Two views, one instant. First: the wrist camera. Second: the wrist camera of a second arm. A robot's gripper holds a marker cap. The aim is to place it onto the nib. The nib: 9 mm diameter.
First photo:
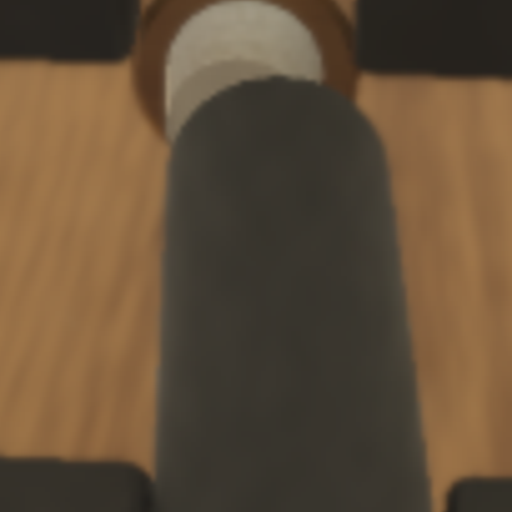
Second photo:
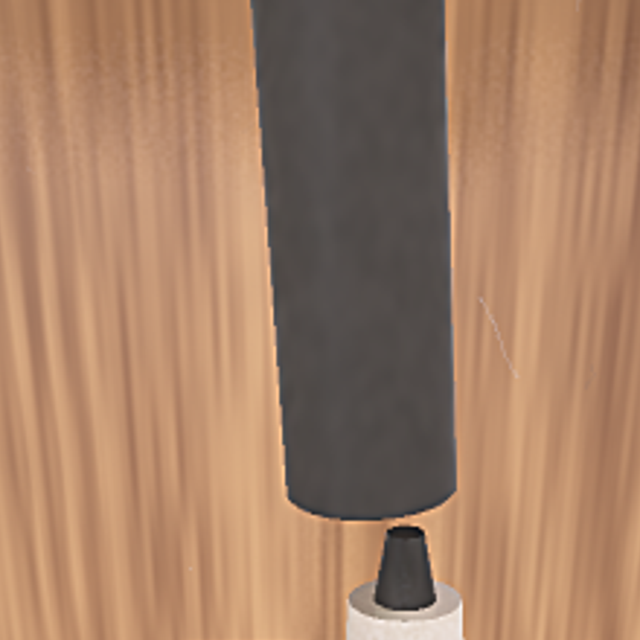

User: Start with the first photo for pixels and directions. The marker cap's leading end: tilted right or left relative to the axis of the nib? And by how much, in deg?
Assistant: left, 2.7°

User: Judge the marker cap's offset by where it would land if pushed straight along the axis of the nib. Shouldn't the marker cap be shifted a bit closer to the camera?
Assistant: No

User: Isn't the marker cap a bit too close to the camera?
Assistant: Yes

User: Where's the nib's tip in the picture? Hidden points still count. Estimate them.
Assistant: (235, 166)

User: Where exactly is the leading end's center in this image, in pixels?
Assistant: (277, 178)

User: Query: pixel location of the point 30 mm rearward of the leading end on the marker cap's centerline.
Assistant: (290, 480)

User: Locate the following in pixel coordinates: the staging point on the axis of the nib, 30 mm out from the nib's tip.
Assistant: (205, 456)

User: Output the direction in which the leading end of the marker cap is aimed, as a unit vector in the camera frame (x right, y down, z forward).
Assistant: [-0.01, -0.52, 0.85]

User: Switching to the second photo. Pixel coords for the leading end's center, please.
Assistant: (371, 492)

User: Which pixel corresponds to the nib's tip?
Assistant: (405, 532)

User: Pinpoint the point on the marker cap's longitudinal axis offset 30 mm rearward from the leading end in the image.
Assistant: (348, 23)

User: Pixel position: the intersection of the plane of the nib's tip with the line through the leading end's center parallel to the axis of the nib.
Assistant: (371, 536)

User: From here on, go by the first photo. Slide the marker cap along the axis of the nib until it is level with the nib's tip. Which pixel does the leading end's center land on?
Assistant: (279, 153)
